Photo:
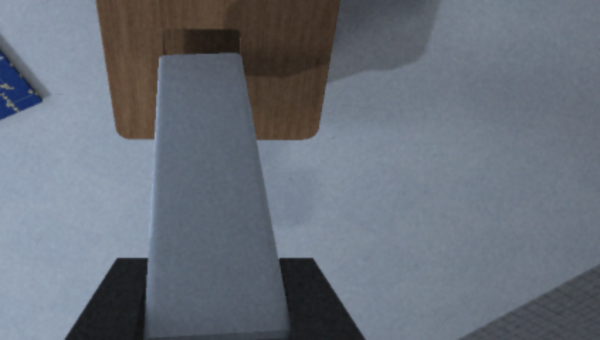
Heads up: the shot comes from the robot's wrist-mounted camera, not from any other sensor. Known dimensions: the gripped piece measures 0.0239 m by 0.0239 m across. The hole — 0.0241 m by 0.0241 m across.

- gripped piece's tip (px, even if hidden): x=200, y=85
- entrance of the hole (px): x=202, y=62
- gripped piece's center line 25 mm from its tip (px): x=204, y=142
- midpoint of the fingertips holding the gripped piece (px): x=214, y=278
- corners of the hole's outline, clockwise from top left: x=161, y=28, x=241, y=28, x=238, y=93, x=166, y=93
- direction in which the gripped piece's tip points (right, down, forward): [-0.06, -0.63, 0.77]
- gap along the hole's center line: 11 mm
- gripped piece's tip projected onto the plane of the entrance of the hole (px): x=201, y=67
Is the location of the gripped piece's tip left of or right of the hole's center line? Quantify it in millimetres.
0 mm
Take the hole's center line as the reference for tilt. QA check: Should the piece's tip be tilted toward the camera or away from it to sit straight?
The tip should be tilted 2° away from the camera.
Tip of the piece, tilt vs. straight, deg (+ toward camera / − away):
2°
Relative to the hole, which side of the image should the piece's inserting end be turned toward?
Right
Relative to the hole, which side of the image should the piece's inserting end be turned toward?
Right
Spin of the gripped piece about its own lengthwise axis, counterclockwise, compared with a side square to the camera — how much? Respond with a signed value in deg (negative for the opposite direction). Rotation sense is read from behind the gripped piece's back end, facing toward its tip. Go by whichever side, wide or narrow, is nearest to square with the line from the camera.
-2
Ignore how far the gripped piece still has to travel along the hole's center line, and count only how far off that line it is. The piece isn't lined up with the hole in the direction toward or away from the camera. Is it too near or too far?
Too far
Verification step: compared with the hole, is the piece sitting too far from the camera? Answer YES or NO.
YES
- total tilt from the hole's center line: 4°
